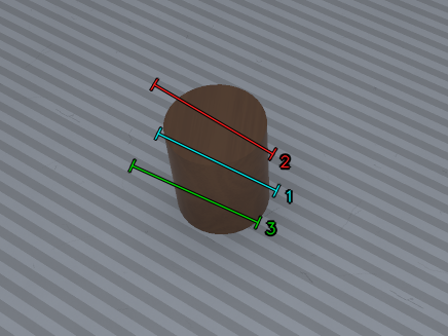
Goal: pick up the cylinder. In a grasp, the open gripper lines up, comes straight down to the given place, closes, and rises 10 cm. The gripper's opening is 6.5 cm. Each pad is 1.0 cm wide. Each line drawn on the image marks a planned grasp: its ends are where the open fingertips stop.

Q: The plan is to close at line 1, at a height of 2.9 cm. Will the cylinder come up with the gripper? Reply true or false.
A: true
